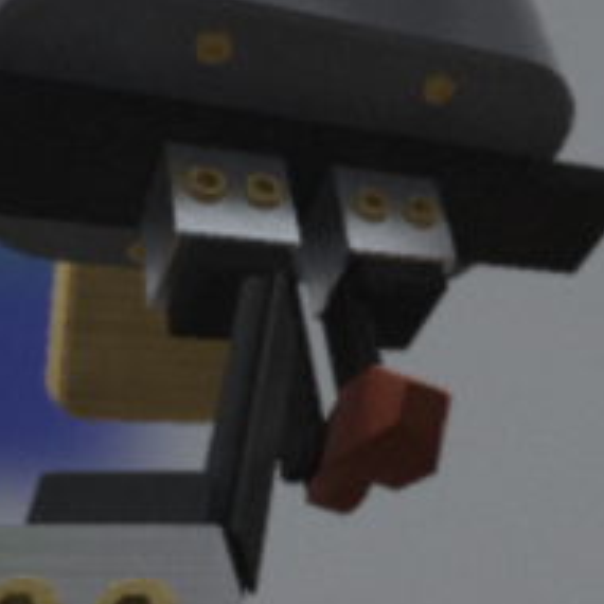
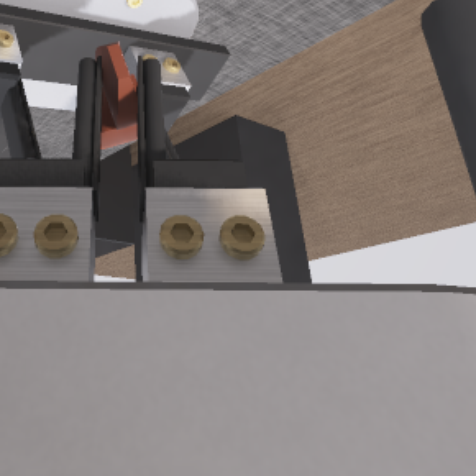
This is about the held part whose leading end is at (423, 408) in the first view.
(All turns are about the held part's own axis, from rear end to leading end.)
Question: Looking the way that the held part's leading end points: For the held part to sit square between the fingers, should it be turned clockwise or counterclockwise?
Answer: clockwise
